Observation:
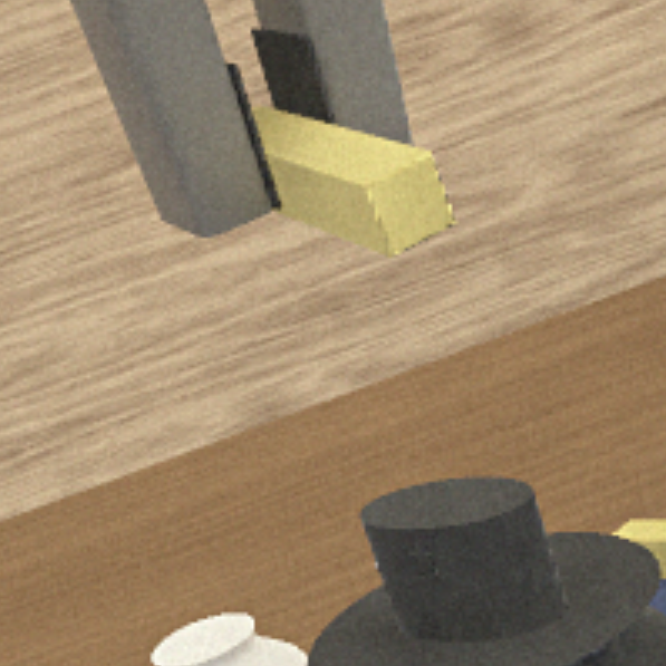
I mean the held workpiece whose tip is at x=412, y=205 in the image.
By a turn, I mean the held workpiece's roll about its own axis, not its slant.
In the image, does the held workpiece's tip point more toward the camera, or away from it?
toward
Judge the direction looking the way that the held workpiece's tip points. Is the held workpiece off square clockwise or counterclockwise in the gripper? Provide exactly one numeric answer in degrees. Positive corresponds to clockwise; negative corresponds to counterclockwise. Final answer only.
+5
